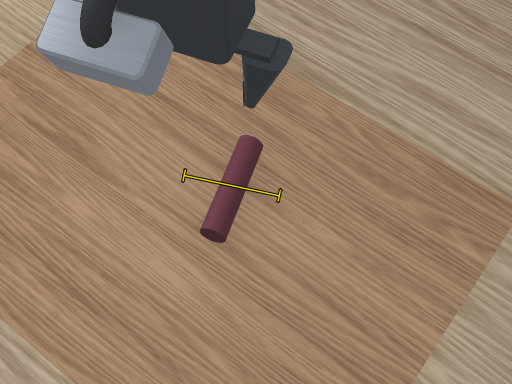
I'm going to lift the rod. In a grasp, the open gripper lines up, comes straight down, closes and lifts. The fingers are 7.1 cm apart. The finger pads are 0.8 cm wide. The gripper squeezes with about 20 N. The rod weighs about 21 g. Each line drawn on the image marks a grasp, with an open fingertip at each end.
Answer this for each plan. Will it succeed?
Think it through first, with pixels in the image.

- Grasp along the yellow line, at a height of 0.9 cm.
Open fingertips: [184, 175] and [279, 195]
Way in: clear.
The fingers overlap it by 1.0 cm from their tips.
Width at the pads: 1.9 cm
Once gripped, the pads press on it about 5° from head-on.
Weight: about 21 g
Center of mass: [232, 187], 0.2 cm horizontally from the middle of where it's gripped
The pads can hold that.
Answer: Yes.
